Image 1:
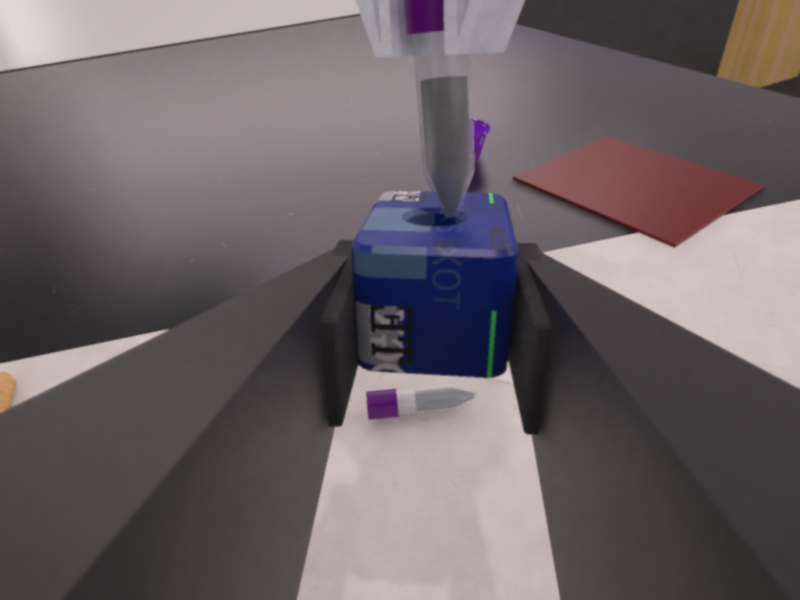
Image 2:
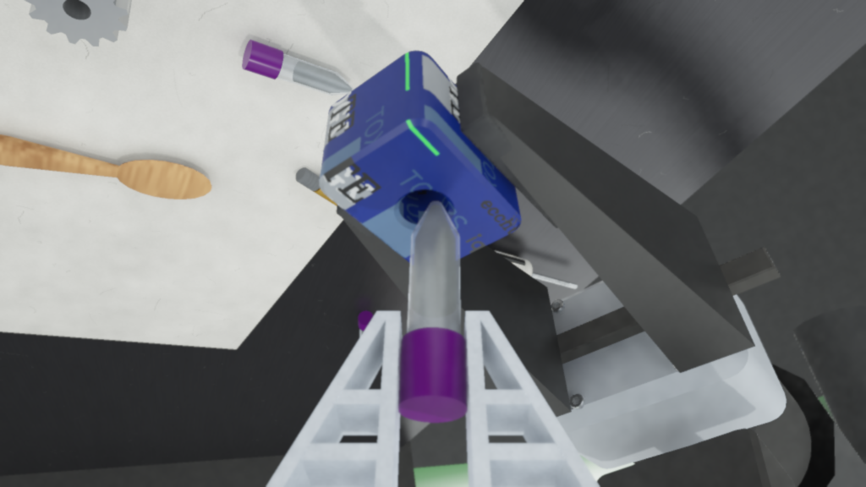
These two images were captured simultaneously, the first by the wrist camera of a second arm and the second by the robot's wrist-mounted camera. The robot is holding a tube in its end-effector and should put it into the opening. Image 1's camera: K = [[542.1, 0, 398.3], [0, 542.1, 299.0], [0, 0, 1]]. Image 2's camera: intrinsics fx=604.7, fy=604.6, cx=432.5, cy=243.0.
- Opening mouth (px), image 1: (434, 216)
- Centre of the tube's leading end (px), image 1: (451, 215)
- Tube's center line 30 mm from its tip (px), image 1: (441, 45)
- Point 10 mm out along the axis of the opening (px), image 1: (435, 164)
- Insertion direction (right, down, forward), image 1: [0.01, 0.90, 0.43]
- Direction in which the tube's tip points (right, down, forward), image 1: [0.10, 0.89, 0.45]
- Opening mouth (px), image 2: (424, 211)
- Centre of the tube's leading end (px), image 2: (436, 204)
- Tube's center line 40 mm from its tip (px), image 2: (432, 384)
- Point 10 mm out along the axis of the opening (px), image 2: (425, 246)
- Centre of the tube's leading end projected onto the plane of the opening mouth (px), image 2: (435, 203)
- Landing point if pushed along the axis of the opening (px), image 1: (451, 216)

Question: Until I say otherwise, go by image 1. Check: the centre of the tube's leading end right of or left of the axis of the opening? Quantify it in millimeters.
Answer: Right, 3.2 mm

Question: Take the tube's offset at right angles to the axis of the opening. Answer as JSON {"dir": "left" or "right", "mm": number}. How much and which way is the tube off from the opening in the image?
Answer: {"dir": "right", "mm": 3.2}

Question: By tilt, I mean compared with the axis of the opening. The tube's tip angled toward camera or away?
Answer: away

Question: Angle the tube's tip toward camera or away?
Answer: toward

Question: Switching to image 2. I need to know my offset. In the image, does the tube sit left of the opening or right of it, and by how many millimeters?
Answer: Right of it, 2.5 mm

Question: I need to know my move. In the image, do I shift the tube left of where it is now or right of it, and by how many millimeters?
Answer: Left of it, 2.5 mm
